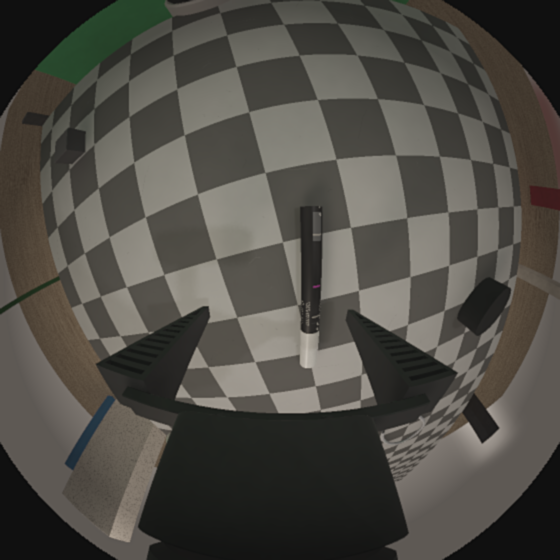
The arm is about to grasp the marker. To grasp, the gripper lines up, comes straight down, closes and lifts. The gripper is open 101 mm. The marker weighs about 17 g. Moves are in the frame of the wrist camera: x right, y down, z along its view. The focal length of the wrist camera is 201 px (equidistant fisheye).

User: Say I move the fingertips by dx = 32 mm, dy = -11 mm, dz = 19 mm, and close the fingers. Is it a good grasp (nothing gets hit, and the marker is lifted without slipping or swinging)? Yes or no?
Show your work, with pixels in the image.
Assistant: Open fingertips: [255, 295] and [374, 297]
Their height above the table: 6 mm
Way in: clear.
The fingers overlap it by 10 mm from their tips.
Width at the pads: 15 mm
Once gripped, the pads press on it head-on.
Weight: about 17 g
Center of mass: [310, 297], 0 mm horizontally from the middle of where it's gripped
The pads can hold that.
Answer: Yes
